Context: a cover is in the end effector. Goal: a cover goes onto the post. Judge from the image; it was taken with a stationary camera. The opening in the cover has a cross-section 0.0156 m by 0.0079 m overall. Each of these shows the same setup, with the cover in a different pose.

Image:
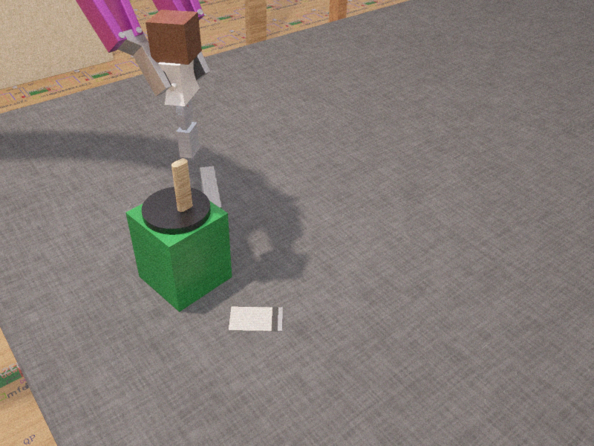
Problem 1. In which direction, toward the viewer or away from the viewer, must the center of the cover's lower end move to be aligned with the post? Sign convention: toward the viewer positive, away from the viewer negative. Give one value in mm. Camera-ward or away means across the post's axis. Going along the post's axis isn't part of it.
11.2

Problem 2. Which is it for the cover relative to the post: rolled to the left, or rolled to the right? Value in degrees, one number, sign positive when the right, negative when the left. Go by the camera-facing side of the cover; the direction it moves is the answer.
32

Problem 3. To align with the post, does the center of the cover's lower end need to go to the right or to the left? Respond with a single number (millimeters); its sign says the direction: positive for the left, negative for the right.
10.0
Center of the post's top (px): (179, 161)
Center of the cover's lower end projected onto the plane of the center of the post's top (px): (190, 153)

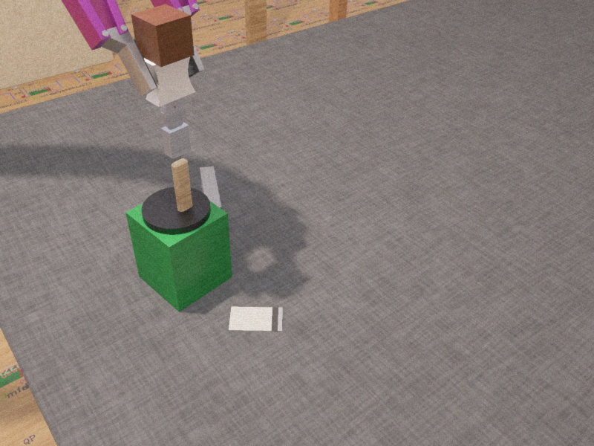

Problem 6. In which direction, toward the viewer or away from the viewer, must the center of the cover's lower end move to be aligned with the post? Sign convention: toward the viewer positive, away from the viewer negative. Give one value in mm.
0.0

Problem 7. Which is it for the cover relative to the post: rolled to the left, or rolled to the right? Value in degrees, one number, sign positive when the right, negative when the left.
0

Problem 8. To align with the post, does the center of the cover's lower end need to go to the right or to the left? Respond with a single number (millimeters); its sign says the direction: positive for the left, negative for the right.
0.0
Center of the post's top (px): (179, 161)
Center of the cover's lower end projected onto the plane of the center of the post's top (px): (179, 161)

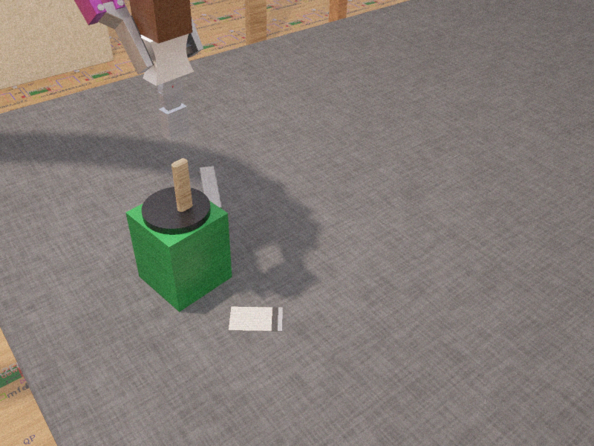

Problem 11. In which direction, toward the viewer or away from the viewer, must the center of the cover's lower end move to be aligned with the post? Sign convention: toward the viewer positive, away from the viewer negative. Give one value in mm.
0.0

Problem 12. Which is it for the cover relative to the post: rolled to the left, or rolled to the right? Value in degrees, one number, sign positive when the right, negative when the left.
0

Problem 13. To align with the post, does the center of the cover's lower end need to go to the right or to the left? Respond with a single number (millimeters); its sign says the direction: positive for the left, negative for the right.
0.2
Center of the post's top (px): (179, 161)
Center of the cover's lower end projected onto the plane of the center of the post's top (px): (179, 161)

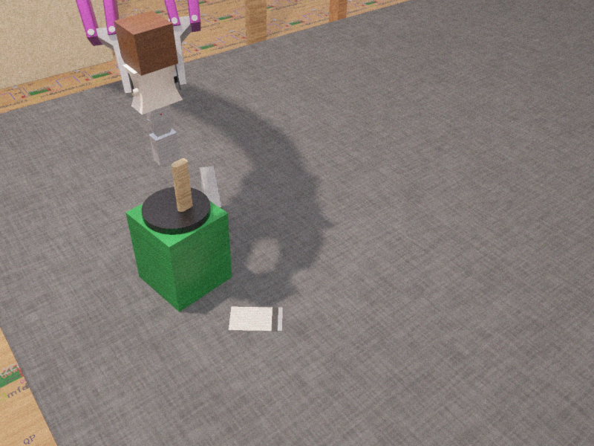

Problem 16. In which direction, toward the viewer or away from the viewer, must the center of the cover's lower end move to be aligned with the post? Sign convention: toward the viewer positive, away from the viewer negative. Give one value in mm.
-5.7

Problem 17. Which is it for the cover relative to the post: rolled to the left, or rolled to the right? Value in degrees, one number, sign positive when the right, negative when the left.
-6

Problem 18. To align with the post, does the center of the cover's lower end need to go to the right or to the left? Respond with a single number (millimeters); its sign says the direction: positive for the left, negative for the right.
-9.7
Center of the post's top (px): (179, 161)
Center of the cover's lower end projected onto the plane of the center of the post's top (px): (168, 166)

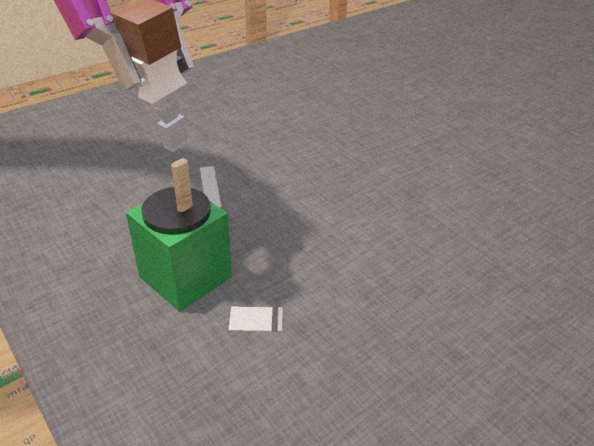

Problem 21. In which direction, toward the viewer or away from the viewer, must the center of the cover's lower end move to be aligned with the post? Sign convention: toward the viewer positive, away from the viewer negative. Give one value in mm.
0.0

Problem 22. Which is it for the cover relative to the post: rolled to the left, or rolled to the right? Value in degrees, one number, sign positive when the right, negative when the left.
3

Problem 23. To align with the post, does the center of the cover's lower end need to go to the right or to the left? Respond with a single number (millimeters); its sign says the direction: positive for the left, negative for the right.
0.0
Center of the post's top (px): (179, 161)
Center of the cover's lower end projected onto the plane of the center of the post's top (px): (179, 161)

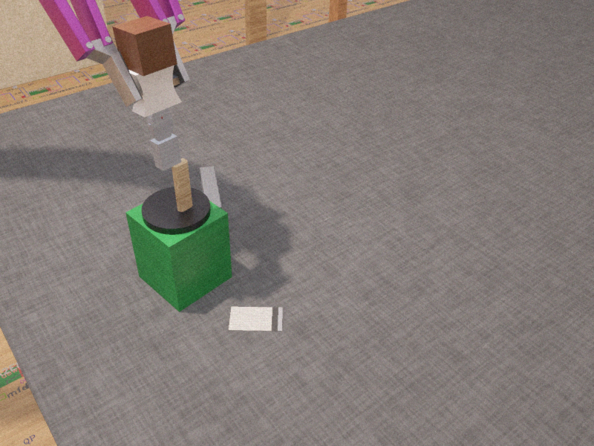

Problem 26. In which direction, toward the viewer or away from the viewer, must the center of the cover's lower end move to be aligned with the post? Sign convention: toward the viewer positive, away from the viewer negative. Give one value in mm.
-6.0

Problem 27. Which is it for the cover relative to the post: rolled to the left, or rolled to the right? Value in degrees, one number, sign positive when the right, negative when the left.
0

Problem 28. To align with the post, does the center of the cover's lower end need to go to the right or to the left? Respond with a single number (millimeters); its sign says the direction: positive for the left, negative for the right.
-9.1
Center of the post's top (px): (179, 161)
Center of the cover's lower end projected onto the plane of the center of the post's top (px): (169, 166)

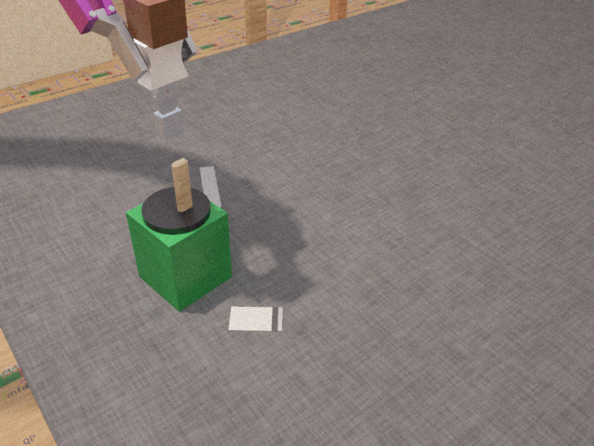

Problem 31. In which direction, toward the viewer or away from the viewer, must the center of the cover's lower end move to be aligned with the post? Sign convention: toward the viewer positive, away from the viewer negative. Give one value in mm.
-2.2

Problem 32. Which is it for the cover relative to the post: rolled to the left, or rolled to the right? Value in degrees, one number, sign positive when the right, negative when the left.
0

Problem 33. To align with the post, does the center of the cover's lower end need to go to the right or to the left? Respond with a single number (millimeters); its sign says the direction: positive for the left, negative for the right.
-4.6
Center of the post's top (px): (179, 161)
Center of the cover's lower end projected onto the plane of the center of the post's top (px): (174, 163)
